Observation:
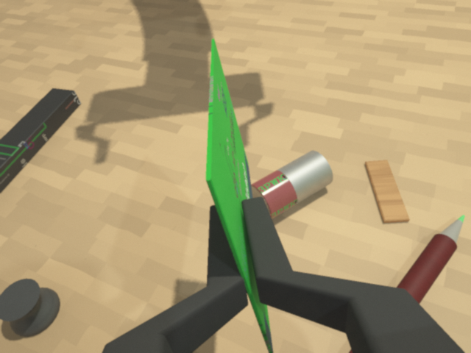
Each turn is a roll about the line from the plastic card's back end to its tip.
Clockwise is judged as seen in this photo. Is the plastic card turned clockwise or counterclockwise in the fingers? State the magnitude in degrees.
6° counterclockwise
